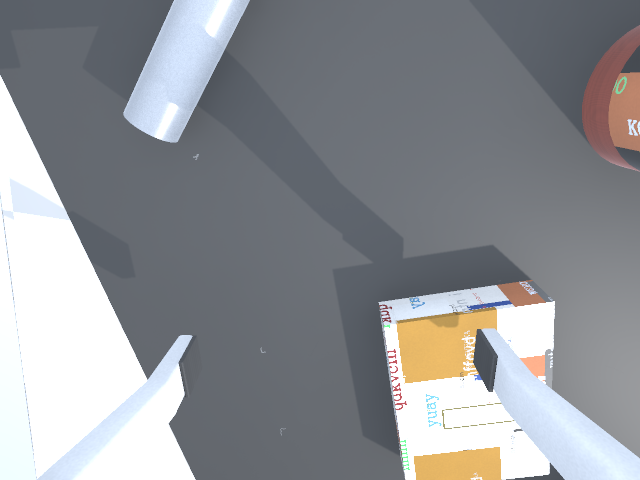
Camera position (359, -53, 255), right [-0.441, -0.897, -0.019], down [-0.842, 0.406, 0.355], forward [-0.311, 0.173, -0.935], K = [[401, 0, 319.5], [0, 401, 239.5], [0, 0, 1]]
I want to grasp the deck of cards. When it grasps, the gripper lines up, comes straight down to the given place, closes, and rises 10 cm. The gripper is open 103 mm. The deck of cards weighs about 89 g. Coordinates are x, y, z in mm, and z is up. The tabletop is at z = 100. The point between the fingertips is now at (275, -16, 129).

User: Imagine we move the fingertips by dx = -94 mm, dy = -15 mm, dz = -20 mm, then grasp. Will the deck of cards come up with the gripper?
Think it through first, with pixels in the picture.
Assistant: Open fingertips: (338, 460) and (551, 457)
Their height above the table: 9 mm
Way in: clear.
The fingers overlap it by 9 mm from their tips.
Width at the pads: 65 mm
Once gripped, the pads press on it head-on.
Weight: about 89 g
Center of mass: (466, 390), 42 mm horizontally from the middle of where it's gripped
The pads can hold that.
Answer: Yes

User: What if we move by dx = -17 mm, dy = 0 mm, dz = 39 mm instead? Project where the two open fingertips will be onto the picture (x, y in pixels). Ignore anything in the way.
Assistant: (192, 473) and (538, 469)

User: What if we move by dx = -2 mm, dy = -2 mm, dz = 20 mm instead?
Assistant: (189, 390) and (502, 384)
